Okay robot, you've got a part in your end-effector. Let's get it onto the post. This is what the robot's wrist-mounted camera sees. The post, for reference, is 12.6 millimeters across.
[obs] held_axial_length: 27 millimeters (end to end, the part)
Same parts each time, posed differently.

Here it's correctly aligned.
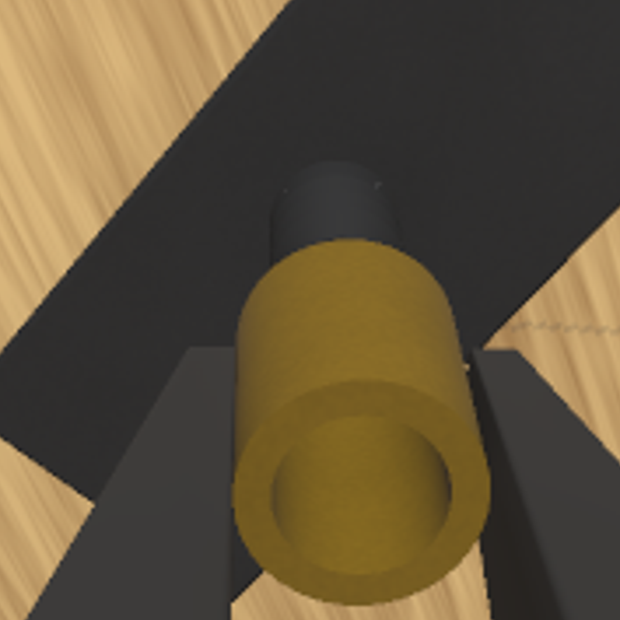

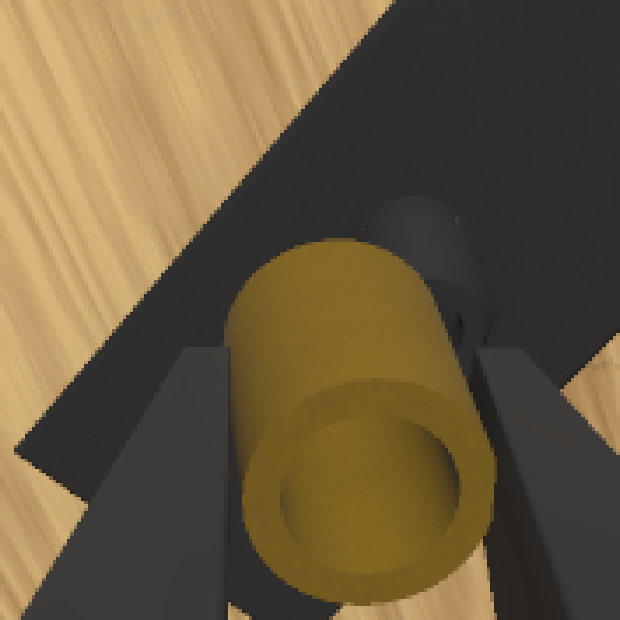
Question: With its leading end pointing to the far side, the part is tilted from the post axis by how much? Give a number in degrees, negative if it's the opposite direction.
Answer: -0.7
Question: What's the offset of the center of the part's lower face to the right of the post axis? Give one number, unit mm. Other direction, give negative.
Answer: -8.1

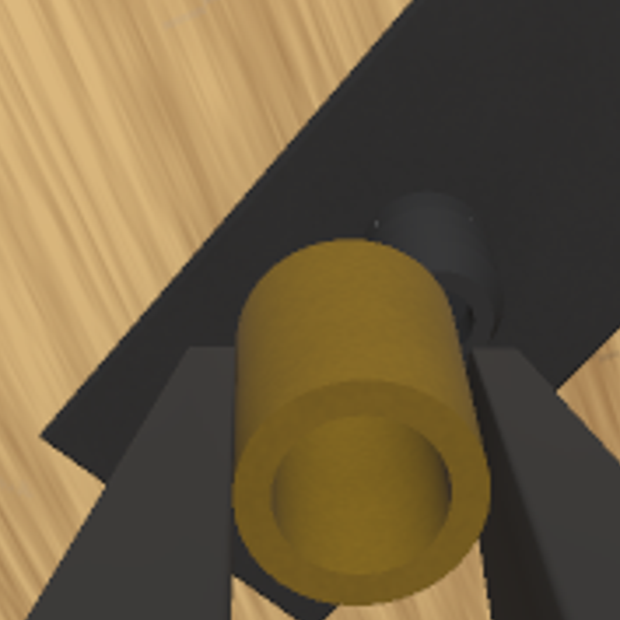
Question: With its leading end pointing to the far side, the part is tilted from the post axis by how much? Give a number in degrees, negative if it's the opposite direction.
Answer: 0.0
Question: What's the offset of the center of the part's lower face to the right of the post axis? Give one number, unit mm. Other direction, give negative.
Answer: -8.2
